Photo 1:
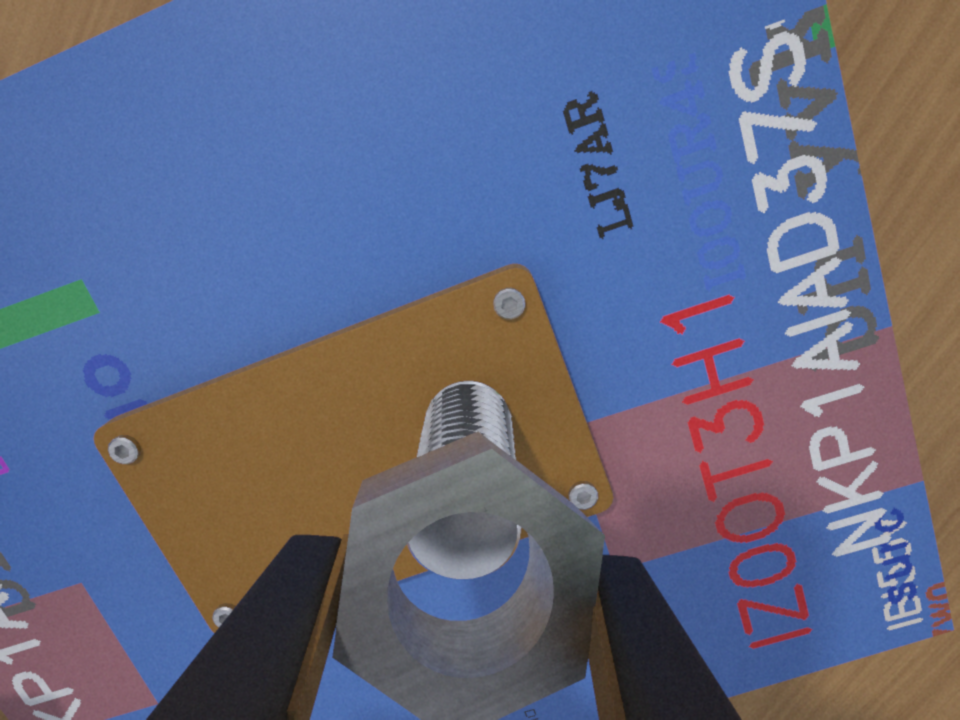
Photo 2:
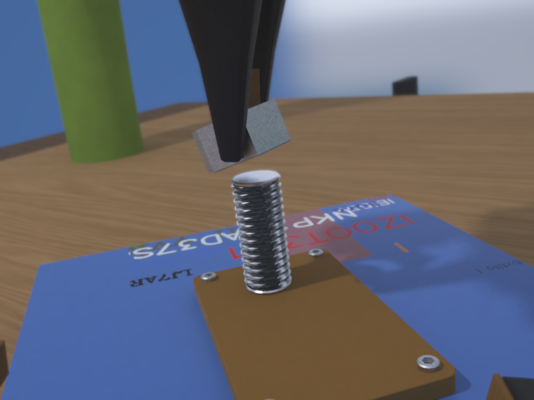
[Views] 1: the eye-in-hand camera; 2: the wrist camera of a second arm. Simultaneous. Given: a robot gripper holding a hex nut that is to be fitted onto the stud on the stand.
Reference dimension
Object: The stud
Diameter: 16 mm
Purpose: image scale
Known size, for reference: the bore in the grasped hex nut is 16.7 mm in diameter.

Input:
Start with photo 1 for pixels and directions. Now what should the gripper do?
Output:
Swing the hex nut's tail end 5 degrees to the left and 17 degrees further from the camera, pivoting on its leading end. Shift the hex nut 1.4 mm further from the camera. Then push it straight on.
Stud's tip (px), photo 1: (462, 532)
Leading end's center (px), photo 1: (461, 552)
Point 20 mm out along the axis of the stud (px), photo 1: (456, 641)
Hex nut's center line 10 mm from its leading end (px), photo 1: (468, 582)
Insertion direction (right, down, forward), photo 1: [0.00, -0.31, 0.95]
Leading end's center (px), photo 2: (248, 156)
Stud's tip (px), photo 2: (255, 176)
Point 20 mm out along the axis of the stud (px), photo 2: (247, 113)
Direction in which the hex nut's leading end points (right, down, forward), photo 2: [0.38, 0.91, 0.14]
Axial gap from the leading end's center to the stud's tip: 6.5 mm
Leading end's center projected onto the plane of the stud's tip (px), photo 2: (251, 176)
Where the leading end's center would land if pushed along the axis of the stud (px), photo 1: (463, 522)
